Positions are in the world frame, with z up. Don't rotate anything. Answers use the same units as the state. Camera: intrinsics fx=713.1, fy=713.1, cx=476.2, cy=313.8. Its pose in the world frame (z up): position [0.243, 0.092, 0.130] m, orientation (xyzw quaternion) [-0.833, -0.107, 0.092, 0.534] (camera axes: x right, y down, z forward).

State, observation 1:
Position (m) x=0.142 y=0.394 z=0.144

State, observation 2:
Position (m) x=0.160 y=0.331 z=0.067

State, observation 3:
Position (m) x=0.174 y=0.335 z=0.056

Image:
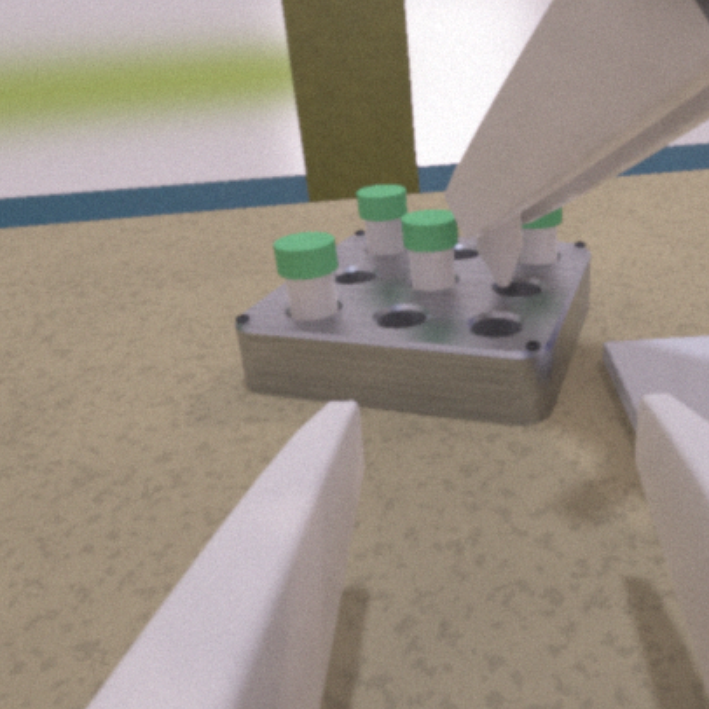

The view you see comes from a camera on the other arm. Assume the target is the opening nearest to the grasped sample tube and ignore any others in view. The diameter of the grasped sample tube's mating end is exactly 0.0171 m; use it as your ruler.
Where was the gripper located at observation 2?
x=0.160 y=0.331 z=0.067
